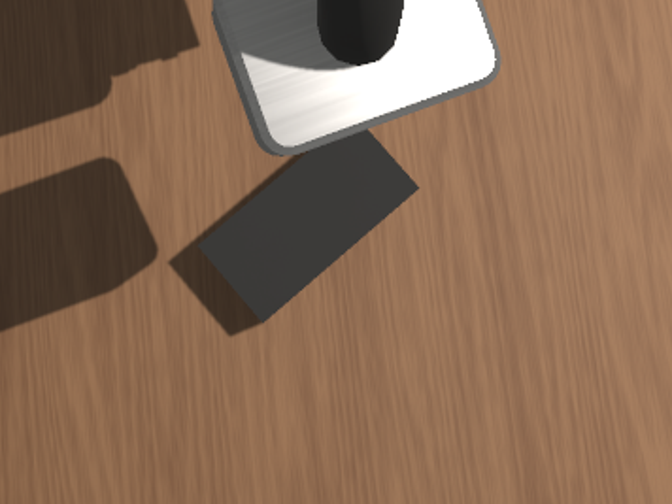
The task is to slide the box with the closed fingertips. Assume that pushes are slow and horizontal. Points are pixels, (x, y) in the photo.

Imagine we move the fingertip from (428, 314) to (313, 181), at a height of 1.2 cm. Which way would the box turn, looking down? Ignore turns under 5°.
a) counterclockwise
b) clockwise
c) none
a
